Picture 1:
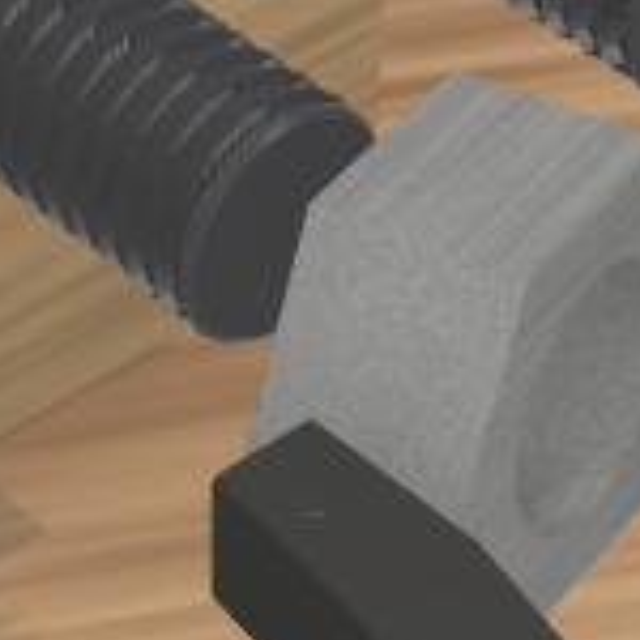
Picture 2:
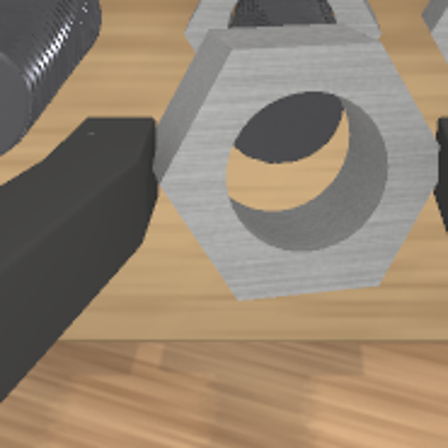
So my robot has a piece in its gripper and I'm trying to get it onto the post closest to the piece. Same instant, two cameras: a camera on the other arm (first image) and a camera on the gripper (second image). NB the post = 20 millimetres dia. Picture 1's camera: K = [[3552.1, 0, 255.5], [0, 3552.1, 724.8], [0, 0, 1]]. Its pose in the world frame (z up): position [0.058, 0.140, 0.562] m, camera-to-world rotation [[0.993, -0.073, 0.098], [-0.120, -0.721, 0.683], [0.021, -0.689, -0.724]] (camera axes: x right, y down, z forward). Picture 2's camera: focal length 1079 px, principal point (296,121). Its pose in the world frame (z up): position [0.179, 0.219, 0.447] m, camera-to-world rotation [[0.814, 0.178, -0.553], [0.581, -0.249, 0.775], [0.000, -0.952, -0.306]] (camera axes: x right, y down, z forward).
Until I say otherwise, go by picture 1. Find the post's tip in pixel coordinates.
(289,229)
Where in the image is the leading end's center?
(383,321)
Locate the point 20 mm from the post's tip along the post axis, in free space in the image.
(485,366)
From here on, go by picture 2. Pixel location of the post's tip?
(278,103)
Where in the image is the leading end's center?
(277,139)
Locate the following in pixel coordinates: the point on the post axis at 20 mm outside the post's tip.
(276,148)
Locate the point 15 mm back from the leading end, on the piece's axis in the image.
(304,168)
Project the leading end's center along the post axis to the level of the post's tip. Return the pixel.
(278,118)
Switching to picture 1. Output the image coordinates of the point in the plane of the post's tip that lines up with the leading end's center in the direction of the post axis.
(288,254)
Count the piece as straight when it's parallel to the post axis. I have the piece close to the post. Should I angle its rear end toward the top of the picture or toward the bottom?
Bottom
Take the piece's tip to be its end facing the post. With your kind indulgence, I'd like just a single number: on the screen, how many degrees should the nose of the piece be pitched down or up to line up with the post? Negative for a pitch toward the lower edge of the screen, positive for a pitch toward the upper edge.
+13.3°
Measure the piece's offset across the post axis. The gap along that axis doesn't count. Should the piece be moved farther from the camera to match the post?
No
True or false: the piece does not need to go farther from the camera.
True
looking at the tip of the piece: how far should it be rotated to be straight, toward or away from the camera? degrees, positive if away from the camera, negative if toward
+6.1°
